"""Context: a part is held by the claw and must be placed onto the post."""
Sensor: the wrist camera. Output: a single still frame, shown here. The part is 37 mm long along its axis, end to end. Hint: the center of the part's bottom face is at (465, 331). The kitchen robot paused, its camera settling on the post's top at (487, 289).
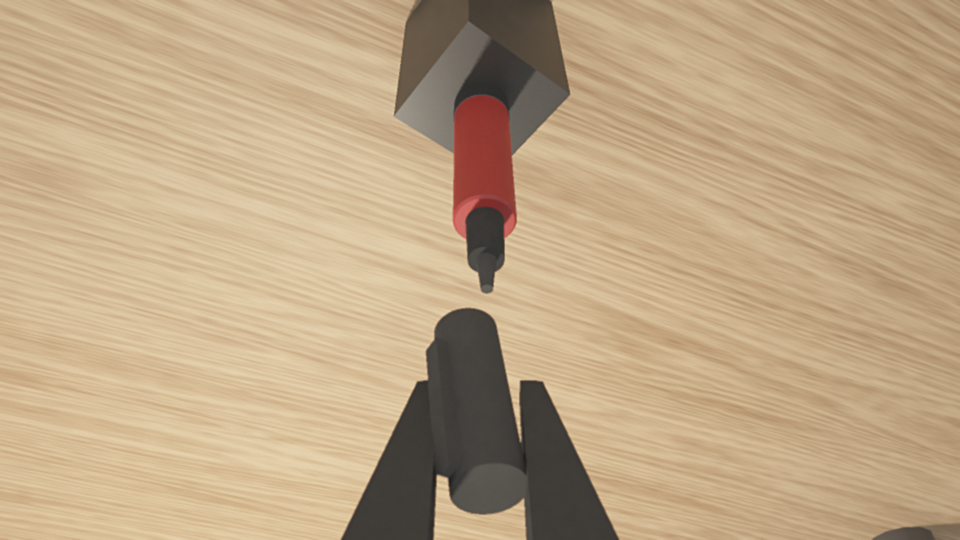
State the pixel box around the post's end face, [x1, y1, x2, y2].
[480, 284, 493, 293]
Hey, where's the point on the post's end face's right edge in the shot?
(493, 289)
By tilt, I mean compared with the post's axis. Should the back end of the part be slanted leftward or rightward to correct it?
It should be slanted leftward.
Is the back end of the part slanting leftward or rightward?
It slants rightward.
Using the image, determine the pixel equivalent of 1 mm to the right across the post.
4.9
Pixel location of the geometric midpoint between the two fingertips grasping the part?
(480, 388)
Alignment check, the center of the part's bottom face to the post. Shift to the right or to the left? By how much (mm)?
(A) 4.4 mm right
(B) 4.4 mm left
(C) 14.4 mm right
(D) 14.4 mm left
A
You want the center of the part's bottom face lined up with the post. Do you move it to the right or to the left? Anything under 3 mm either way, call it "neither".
right
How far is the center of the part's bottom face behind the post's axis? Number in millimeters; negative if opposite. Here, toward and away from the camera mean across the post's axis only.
1.0
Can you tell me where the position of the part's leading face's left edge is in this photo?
(433, 334)
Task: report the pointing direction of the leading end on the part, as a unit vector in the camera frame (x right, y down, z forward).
[-0.11, -0.59, 0.80]
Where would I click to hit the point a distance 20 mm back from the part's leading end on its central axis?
(476, 406)
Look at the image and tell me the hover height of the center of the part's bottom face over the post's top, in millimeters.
10.5
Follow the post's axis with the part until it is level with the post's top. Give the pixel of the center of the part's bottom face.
(465, 292)
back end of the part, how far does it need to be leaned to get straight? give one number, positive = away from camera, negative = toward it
+8°
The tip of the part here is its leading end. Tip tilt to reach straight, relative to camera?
8° toward the camera.
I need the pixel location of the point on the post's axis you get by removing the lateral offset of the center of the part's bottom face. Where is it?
(488, 327)
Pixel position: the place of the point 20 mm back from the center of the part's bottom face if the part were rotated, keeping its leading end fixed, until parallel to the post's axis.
(465, 417)
